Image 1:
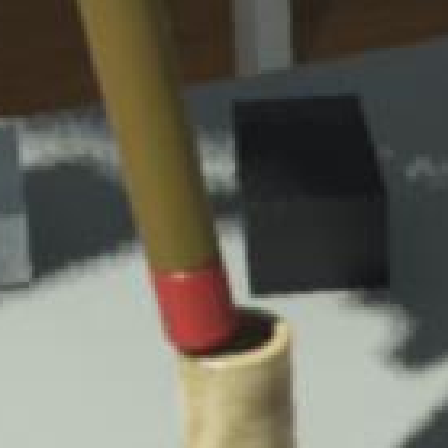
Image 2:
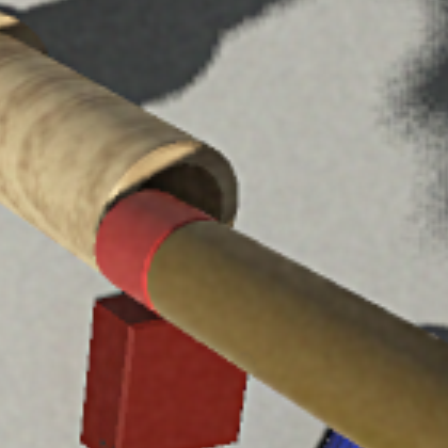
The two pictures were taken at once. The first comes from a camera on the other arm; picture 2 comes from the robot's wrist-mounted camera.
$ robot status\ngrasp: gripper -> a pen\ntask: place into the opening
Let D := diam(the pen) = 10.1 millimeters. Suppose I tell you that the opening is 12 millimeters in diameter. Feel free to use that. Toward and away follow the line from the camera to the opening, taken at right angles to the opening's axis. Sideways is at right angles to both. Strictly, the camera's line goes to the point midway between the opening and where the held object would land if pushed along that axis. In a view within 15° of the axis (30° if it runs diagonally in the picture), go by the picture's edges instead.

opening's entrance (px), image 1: (232, 333)
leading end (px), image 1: (203, 334)
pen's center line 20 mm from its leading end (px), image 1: (171, 205)
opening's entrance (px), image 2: (170, 220)
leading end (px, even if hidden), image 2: (137, 237)
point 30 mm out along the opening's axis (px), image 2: (356, 336)
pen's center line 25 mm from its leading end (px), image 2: (262, 311)
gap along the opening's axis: 1.8 mm
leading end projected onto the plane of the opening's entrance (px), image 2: (128, 231)
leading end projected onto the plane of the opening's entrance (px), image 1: (204, 345)
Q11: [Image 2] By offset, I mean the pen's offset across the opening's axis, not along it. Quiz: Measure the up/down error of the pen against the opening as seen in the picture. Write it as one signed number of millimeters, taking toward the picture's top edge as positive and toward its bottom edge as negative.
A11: -3.1 mm
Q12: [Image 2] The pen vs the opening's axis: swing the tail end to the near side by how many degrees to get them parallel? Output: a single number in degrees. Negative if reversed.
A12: -9
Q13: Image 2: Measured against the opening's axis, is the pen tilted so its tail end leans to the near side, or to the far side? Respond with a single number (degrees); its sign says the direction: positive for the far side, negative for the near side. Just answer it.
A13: -9
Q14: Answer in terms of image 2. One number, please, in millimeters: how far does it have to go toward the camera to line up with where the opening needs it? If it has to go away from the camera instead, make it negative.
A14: -3.8 mm
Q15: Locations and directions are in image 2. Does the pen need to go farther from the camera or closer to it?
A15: Farther from the camera, by 3.8 mm.
